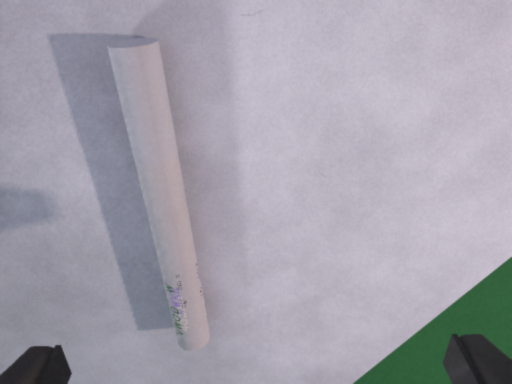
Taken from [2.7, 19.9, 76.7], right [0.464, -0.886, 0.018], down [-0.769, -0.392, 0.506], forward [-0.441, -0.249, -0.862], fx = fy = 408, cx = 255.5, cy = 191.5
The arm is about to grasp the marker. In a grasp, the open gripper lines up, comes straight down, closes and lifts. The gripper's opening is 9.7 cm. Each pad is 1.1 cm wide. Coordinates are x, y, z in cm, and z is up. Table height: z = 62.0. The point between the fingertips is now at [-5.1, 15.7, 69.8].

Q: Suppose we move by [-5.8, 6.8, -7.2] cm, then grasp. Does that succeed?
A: No

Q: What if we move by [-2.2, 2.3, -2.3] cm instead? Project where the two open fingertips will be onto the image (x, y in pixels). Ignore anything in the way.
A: [4, 316] and [313, 307]
